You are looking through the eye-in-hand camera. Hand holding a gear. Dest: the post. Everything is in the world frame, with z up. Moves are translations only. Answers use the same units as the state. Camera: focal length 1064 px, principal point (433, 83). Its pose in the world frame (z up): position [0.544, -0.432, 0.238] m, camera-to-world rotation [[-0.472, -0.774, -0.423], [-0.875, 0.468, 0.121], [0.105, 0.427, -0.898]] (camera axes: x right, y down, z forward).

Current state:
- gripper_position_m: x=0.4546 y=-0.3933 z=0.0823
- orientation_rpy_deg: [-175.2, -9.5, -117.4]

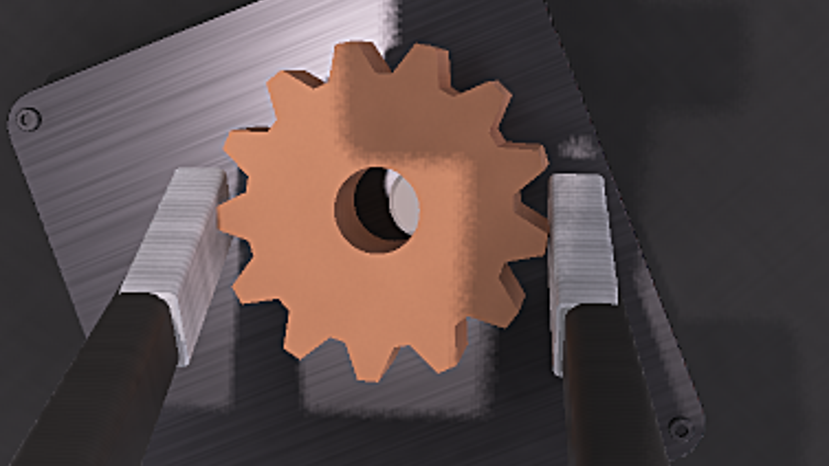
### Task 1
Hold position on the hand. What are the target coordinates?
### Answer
x=0.4546 y=-0.3933 z=0.0823
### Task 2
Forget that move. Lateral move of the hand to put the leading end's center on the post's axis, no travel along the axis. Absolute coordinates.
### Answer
x=0.4516 y=-0.3976 z=0.0835
